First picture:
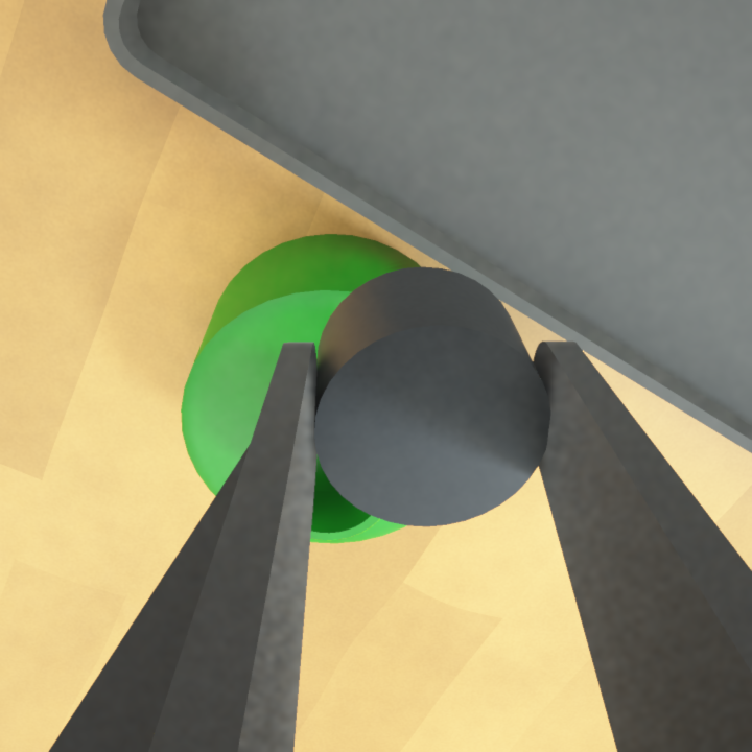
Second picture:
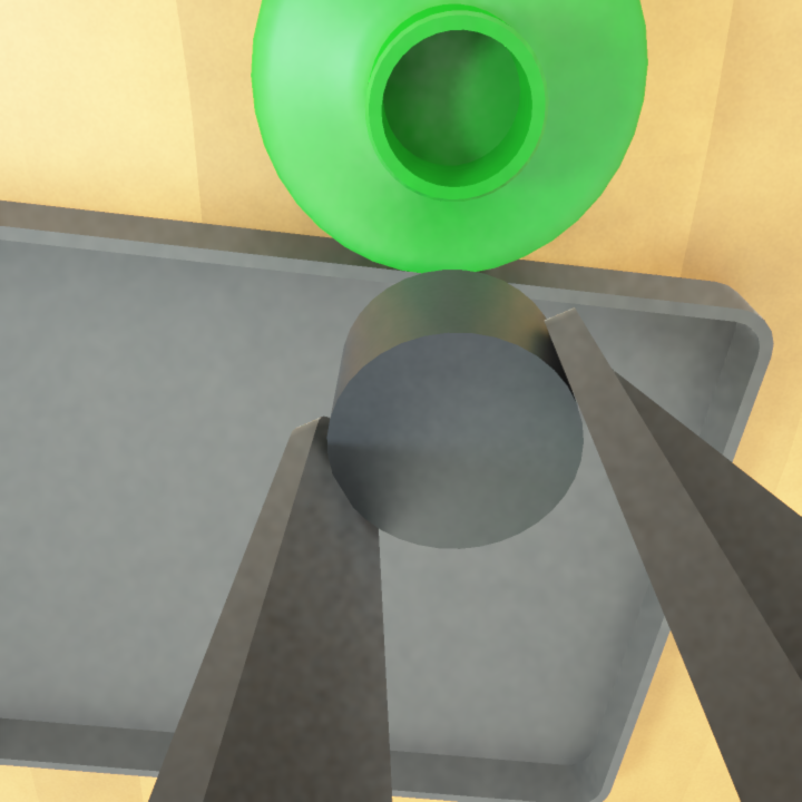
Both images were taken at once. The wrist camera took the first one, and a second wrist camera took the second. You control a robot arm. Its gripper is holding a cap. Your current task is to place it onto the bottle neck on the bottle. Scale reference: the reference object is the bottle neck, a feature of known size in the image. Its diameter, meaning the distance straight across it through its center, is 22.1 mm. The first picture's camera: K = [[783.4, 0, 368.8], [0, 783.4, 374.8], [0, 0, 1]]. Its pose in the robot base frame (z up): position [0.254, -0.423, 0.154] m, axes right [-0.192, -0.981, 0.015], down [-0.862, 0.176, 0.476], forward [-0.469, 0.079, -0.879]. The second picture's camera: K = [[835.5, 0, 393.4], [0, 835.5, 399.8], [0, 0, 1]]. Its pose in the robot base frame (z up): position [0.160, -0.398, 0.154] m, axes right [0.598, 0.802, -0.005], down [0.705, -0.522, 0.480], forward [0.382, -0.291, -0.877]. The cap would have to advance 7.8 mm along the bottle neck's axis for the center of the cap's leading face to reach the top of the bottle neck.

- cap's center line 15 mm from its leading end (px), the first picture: (429,417)
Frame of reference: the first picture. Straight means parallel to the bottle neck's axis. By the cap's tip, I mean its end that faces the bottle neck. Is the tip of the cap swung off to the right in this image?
No.
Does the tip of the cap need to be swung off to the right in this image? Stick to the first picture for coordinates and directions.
Yes.
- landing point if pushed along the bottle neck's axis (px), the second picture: (446,346)
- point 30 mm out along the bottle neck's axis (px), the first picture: (319,627)
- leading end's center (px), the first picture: (418,361)
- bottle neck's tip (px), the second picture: (456,111)
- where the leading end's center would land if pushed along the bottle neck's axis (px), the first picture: (414,337)
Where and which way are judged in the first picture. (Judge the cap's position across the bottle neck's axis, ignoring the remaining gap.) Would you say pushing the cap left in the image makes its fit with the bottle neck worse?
No
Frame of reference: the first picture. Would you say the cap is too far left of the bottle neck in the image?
No
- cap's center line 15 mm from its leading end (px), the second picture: (453,432)
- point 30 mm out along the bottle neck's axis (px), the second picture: (477,171)
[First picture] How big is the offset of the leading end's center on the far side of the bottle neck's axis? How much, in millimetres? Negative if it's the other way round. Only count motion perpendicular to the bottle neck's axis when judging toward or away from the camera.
-27.5
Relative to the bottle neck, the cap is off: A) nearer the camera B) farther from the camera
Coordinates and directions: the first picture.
A
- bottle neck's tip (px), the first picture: (327,489)
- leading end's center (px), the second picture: (449,371)
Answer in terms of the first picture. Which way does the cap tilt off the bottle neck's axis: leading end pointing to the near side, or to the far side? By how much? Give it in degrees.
0 degrees
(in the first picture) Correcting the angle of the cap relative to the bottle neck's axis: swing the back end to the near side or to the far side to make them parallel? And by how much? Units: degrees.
0 degrees
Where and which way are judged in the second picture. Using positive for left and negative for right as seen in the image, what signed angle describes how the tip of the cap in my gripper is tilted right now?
-2°
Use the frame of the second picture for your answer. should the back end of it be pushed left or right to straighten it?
right
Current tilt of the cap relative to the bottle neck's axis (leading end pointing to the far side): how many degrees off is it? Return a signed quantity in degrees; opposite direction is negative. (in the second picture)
0
